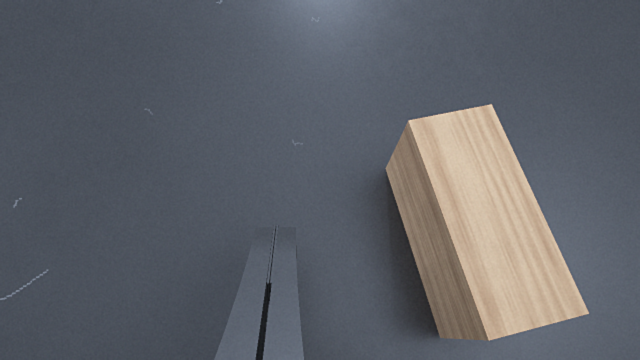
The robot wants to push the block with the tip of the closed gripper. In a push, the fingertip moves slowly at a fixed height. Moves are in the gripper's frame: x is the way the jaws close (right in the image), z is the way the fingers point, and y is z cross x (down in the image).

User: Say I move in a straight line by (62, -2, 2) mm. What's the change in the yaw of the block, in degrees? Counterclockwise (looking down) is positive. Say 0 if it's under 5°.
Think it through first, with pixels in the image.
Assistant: The push goes from (276, 234) to (461, 222).
In the image, it goes mostly right.
The center of mass is at (465, 225). Projected to the push's height, it's at (472, 220).
The push's line passes through the center of mass.
Pushing right, through the center of mass, slides it with almost no turn.
Answer: 0
